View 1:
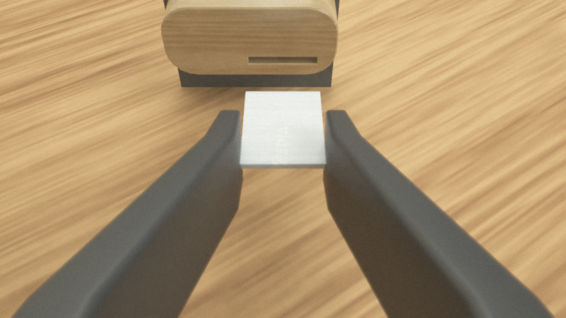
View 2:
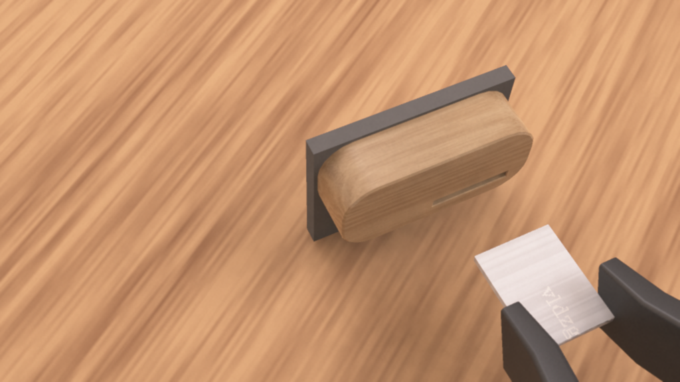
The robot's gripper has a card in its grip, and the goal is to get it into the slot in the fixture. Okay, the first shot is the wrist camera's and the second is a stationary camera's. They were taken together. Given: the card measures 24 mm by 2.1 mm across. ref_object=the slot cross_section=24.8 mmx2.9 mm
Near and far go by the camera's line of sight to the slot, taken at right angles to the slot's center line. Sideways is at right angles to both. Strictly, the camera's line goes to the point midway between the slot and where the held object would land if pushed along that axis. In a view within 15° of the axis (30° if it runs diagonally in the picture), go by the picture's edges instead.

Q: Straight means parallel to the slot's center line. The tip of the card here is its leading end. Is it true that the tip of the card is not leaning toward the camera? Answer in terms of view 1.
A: Yes

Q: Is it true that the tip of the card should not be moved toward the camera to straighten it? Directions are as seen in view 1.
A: No

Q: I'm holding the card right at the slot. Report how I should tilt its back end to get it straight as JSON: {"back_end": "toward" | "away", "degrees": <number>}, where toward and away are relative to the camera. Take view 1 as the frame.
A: {"back_end": "away", "degrees": 2}

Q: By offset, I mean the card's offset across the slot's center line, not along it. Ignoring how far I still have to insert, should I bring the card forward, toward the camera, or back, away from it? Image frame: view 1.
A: I should bring it back.
